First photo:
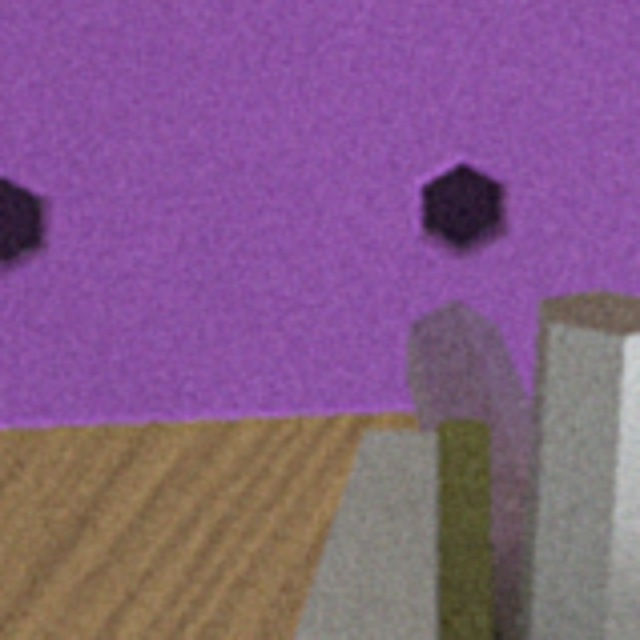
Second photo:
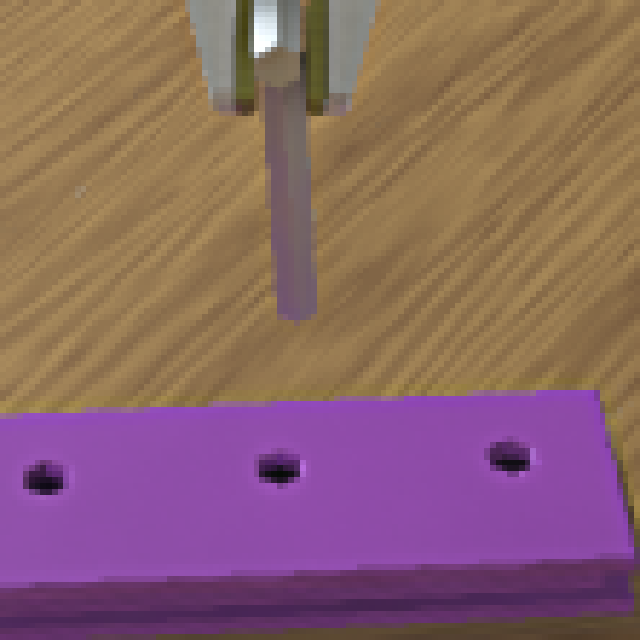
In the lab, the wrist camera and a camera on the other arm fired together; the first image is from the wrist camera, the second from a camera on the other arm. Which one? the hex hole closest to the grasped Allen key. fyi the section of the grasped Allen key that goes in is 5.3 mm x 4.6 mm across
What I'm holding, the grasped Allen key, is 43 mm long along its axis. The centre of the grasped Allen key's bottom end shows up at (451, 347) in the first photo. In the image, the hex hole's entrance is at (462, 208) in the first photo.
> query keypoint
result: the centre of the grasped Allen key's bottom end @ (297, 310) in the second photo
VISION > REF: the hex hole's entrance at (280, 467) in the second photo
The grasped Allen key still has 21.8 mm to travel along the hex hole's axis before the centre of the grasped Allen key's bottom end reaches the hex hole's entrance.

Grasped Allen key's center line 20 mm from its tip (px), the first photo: (502, 497)
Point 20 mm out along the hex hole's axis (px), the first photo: (491, 309)
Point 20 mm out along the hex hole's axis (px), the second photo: (278, 331)
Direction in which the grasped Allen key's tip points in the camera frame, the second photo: [0.10, 0.76, 0.65]
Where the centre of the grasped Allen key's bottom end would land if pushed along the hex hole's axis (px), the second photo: (298, 458)
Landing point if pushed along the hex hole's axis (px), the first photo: (425, 232)
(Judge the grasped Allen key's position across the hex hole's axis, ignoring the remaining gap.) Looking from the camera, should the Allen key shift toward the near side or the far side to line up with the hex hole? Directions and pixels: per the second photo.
Near side
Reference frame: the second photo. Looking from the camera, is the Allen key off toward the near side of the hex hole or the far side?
Far side
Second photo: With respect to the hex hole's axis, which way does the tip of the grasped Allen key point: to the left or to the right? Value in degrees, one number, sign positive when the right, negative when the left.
2.2
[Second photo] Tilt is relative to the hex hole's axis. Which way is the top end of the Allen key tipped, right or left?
It's tipped left.
